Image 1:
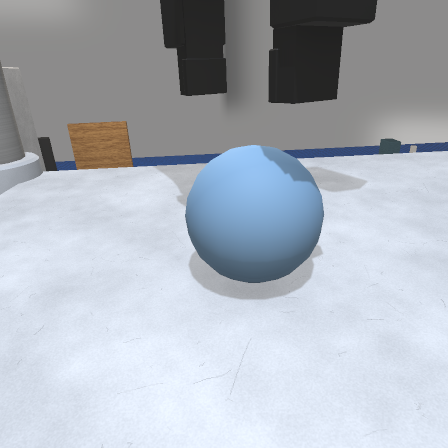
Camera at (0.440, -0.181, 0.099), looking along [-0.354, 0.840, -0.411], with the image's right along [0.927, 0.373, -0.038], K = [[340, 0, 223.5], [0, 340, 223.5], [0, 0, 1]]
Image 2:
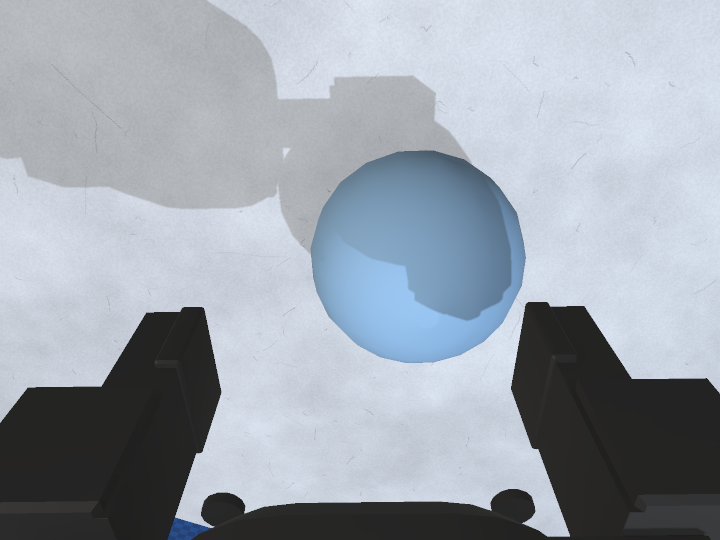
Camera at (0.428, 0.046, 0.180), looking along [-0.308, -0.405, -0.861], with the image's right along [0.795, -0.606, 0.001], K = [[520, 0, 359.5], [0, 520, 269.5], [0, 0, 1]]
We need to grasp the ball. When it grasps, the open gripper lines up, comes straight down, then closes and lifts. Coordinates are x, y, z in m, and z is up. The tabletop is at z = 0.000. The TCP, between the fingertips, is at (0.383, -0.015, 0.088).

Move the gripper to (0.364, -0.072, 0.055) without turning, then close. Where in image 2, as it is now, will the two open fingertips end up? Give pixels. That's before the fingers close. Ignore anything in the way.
(317, 420) and (521, 417)

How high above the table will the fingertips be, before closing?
0.055 m

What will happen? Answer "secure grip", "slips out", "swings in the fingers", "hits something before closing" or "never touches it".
never touches it

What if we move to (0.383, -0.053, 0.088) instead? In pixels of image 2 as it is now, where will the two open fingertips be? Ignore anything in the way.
(319, 442) and (588, 439)

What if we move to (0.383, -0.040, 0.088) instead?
(285, 413) and (565, 409)

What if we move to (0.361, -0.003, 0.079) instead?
(123, 340) and (403, 336)

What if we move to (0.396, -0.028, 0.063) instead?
(303, 301) and (558, 297)
